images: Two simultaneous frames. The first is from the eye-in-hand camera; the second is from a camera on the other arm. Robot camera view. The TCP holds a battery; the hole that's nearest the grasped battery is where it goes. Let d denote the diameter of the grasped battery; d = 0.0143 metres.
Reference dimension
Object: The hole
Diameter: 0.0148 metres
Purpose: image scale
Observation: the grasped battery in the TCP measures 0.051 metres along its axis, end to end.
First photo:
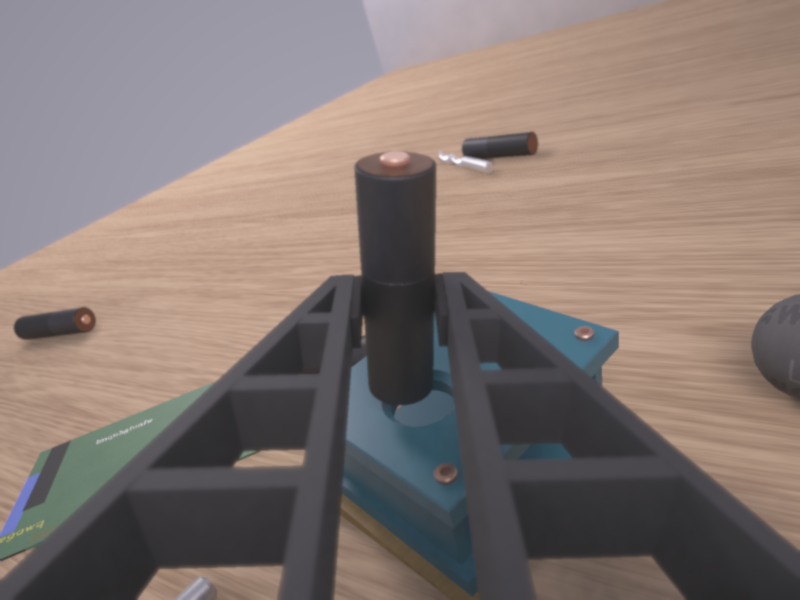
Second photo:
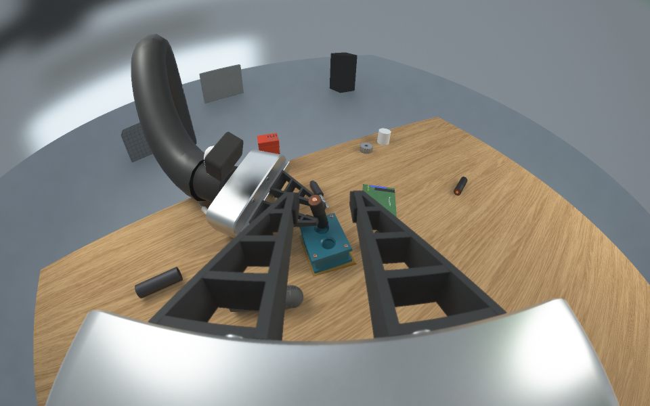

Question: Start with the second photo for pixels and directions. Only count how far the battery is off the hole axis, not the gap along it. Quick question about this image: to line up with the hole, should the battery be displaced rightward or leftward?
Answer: It should be displaced leftward.
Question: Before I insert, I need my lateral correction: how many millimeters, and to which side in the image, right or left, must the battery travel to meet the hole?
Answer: 1.9 mm, left
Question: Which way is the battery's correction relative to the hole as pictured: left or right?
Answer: Left
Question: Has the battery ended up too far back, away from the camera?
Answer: Yes
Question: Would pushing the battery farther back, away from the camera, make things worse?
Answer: Yes
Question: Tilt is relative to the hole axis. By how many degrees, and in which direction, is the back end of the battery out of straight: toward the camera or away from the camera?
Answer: 10°, toward the camera
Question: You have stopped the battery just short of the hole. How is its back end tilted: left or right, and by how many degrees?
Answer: Left, 6°
